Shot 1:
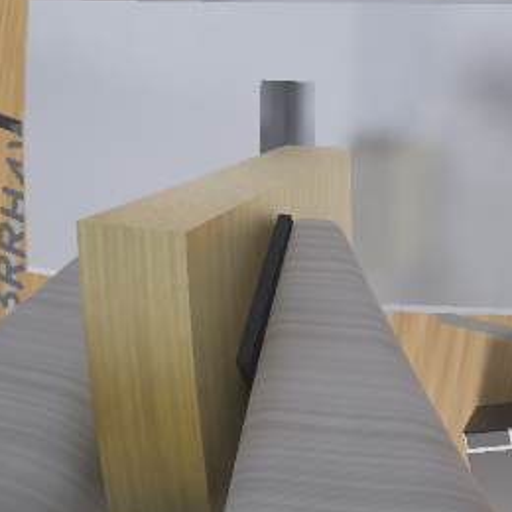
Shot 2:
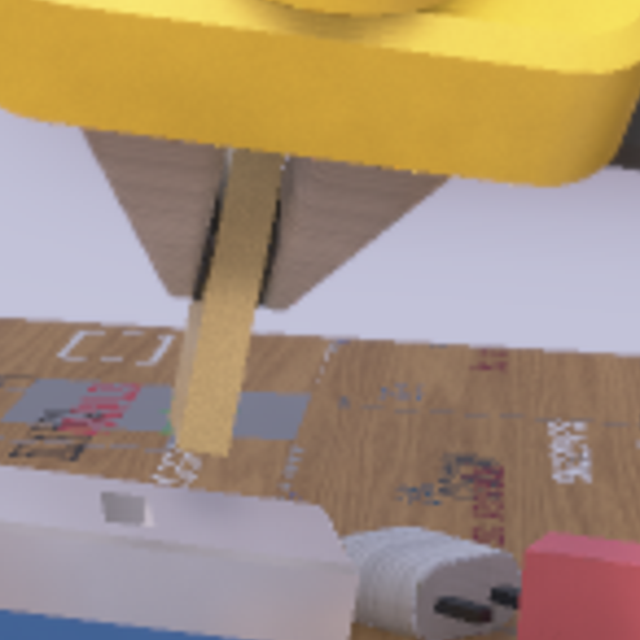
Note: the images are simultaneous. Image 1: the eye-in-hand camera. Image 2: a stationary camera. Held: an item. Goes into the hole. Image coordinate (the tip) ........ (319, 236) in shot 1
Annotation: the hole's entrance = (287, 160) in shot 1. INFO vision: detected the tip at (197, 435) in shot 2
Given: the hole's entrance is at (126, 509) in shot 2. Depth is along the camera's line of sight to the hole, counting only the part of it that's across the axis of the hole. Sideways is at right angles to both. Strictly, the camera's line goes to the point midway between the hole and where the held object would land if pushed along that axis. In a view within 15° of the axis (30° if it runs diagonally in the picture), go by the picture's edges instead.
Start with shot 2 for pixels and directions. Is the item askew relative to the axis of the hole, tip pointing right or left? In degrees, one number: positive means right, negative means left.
-2
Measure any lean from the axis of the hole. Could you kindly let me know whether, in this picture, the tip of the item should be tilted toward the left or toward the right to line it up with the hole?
The tip should be tilted toward the right.
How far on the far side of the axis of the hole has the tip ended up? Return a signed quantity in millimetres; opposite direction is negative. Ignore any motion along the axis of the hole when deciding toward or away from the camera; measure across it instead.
-7.6
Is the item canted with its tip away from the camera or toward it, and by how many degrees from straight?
Tip away from the camera, 2°
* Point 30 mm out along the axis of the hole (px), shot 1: (214, 179)
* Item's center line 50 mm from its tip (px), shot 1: (179, 358)
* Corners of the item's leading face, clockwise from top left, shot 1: (286, 145), (350, 147), (354, 324), (292, 320)
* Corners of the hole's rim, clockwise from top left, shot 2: (99, 491), (147, 497), (155, 528), (105, 521)
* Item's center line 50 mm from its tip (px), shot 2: (250, 158)
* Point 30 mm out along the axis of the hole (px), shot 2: (150, 348)
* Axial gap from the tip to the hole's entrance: 16.8 mm
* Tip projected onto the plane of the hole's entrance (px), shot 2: (183, 526)
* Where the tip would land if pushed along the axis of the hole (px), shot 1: (348, 218)
